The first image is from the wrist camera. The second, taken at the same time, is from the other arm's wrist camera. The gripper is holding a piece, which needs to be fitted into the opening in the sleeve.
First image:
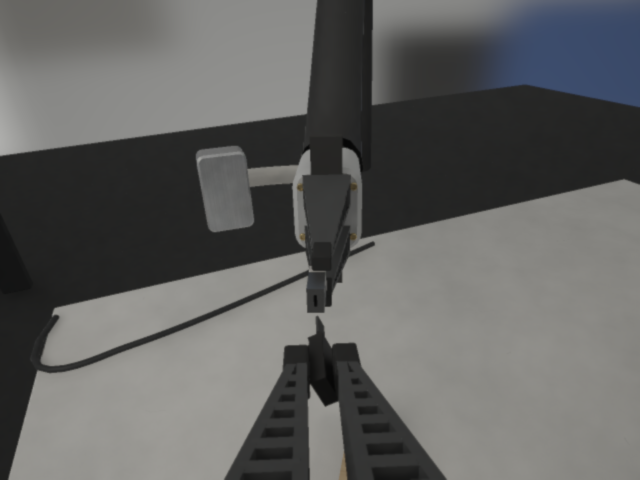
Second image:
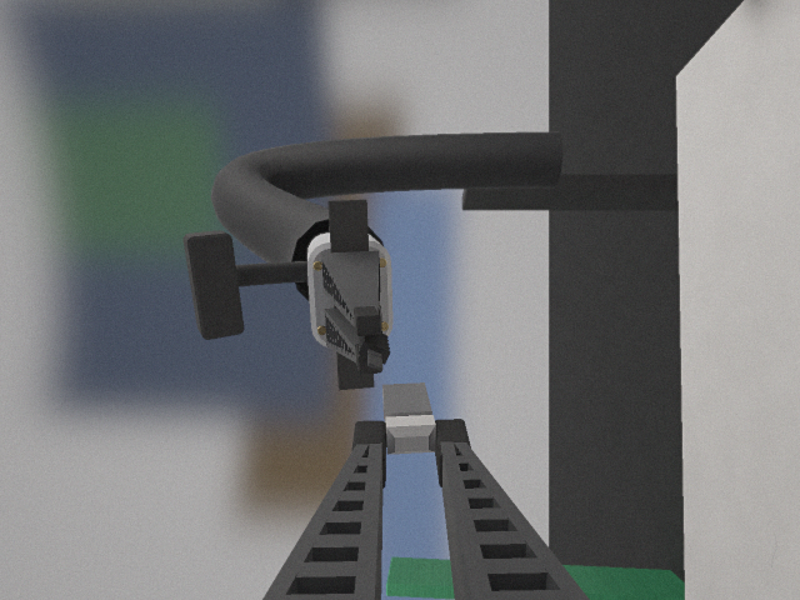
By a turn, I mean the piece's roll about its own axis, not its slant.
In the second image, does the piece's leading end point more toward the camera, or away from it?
toward
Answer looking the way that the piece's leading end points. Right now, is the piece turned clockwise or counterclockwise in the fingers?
counterclockwise
